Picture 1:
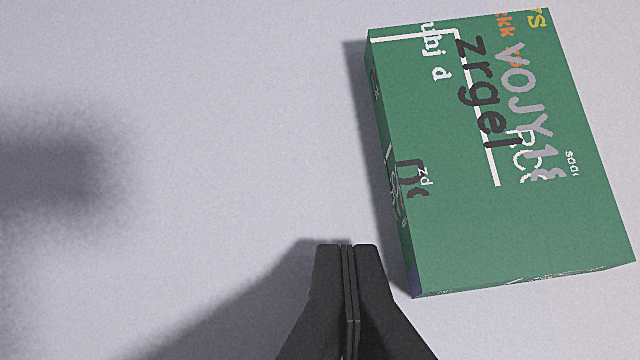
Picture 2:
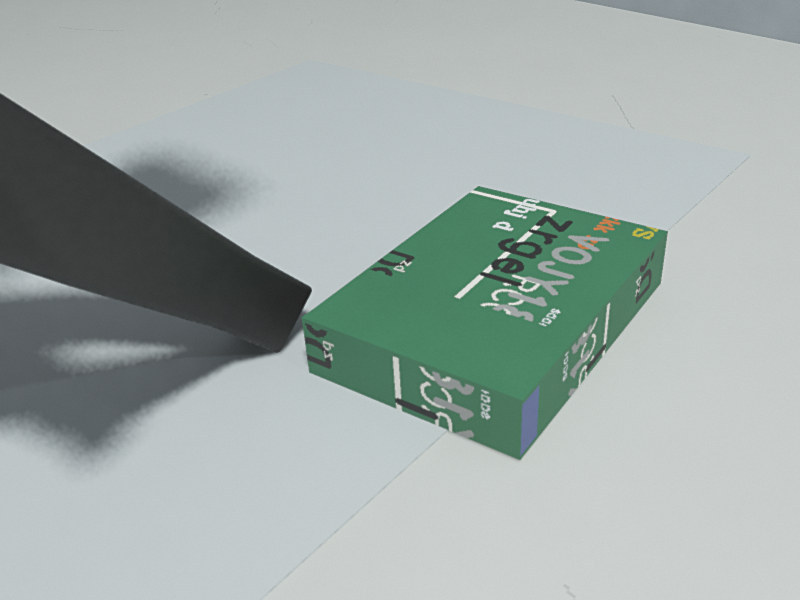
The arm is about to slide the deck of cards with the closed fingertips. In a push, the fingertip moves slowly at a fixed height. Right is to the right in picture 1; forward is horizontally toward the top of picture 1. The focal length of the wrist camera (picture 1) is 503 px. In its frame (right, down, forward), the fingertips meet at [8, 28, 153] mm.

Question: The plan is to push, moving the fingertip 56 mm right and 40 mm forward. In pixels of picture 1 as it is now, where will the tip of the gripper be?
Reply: [513, 150]

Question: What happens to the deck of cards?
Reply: It slides, and turns counterclockwise by about 25° (seen from above).

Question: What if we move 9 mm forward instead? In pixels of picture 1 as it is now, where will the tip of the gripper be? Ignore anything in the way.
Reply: [345, 243]
